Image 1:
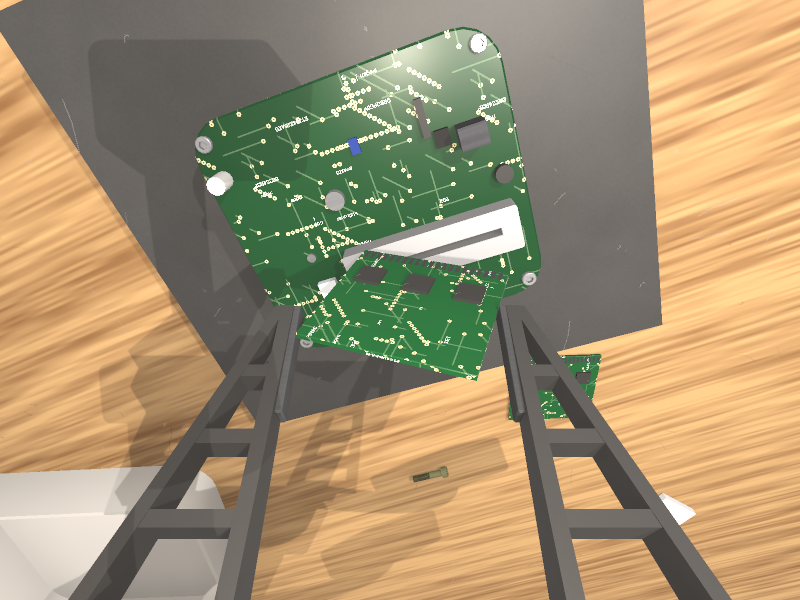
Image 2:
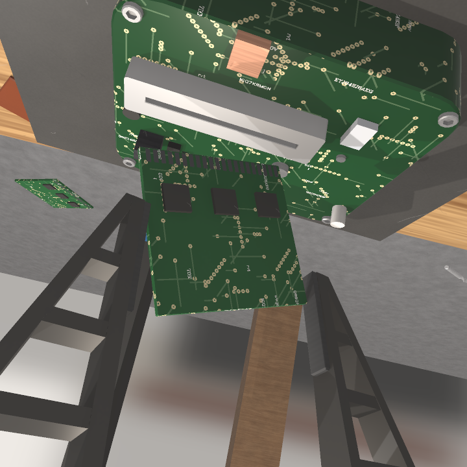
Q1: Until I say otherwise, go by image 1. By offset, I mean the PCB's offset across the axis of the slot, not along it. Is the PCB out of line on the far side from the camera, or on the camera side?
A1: On the camera side, 1 mm.
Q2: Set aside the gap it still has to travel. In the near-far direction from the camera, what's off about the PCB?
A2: It's too near the camera.
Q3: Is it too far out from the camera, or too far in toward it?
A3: Too far in toward the camera, 1 mm.
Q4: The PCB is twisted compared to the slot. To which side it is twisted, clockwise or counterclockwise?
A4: Clockwise
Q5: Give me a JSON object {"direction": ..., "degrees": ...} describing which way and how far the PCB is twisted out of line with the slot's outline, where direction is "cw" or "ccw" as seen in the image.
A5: {"direction": "cw", "degrees": 18}
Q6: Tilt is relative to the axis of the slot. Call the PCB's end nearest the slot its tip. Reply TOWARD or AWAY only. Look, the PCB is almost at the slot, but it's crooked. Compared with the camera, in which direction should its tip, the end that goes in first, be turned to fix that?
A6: AWAY
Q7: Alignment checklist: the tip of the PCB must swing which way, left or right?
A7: left
